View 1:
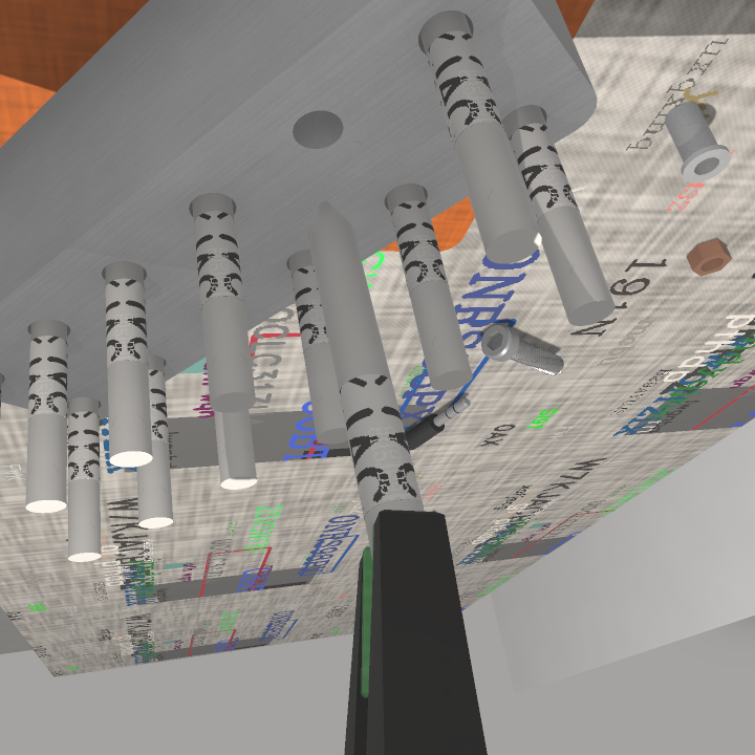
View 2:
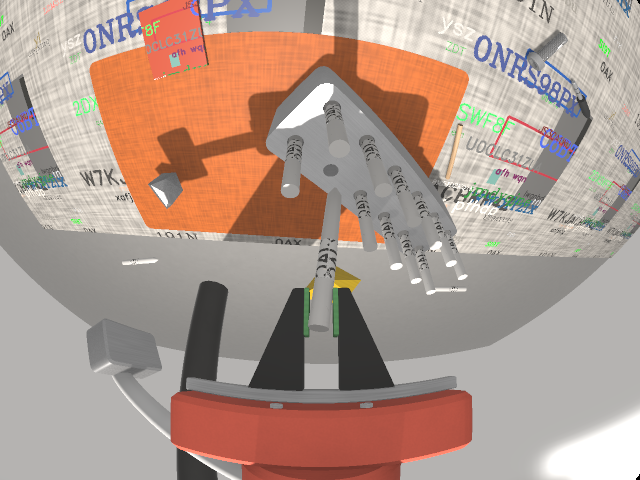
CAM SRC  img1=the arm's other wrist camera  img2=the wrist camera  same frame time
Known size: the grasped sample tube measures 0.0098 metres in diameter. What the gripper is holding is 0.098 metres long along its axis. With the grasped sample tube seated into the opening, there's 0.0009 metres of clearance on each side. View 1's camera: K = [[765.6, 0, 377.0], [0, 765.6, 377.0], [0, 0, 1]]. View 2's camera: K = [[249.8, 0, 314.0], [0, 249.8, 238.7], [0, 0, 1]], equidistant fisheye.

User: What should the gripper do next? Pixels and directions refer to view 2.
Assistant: Tilt the grasped sample tube's tail end 8° to the right, pivoting on its leading end. Shift the grasped sample tube 1.9 mm to the left and 1.6 mm toward the viewer. Then push it straight in.
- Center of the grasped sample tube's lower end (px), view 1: (324, 205)
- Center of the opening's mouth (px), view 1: (318, 130)
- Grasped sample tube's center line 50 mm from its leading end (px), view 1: (366, 394)
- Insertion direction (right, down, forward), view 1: [-0.18, -0.88, 0.45]
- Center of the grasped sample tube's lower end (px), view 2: (335, 188)
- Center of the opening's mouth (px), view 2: (330, 170)
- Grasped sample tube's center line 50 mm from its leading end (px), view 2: (328, 245)
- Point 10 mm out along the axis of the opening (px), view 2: (331, 178)
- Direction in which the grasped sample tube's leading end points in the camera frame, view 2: [0.13, -0.77, 0.63]
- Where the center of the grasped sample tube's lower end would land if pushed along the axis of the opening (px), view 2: (333, 172)
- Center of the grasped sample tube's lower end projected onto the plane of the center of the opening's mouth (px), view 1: (311, 137)
